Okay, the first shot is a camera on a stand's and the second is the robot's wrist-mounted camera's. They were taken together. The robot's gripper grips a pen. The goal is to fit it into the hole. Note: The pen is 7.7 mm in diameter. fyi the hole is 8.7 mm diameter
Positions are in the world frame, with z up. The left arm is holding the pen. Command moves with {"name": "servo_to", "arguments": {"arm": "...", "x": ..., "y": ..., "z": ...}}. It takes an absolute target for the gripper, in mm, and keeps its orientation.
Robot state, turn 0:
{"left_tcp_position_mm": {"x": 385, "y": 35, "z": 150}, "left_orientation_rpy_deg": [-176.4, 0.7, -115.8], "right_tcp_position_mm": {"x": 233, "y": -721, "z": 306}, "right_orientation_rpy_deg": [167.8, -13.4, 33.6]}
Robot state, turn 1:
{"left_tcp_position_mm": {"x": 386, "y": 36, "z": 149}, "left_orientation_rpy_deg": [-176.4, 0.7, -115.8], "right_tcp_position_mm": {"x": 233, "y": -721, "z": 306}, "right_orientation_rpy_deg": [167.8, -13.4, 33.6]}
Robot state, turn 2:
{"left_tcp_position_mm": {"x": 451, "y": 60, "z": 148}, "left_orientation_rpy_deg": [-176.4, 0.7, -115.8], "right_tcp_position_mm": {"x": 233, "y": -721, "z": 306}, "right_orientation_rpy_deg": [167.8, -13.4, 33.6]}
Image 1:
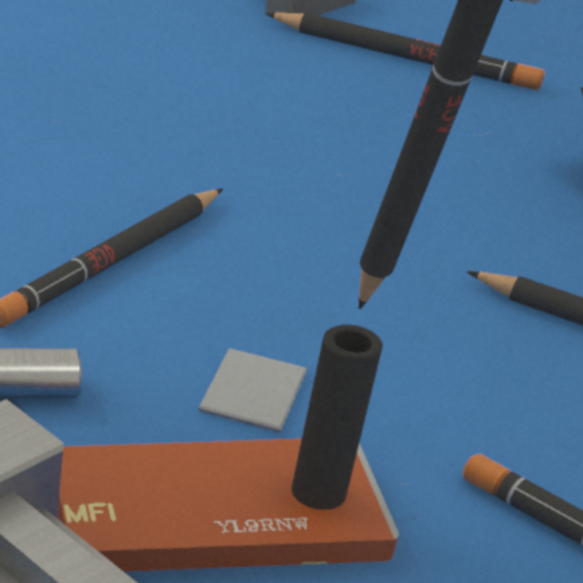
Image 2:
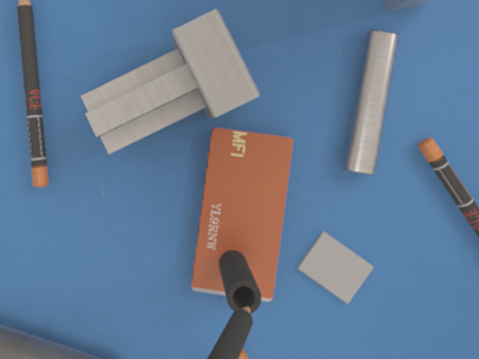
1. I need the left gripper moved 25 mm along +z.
{"name": "servo_to", "arguments": {"arm": "left", "x": 451, "y": 60, "z": 173}}
